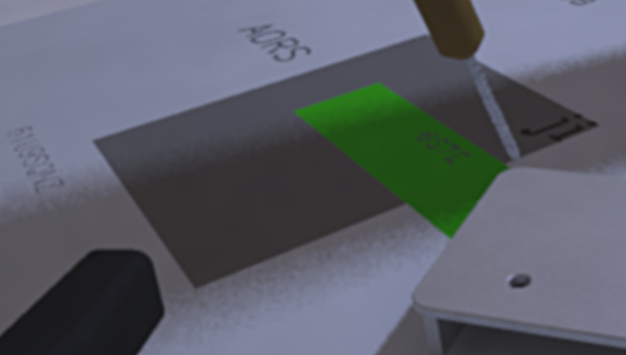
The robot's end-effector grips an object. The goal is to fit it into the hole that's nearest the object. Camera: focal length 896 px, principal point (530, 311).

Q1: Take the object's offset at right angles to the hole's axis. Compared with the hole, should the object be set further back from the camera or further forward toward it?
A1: Further back
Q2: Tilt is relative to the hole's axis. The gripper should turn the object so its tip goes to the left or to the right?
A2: So the tip goes to the left.
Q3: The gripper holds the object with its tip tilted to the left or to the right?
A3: The tip is tilted to the right.
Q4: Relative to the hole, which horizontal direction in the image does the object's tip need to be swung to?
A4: Left
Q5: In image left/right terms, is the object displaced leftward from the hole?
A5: No
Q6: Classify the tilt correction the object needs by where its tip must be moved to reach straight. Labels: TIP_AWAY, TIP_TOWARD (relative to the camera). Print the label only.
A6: TIP_TOWARD
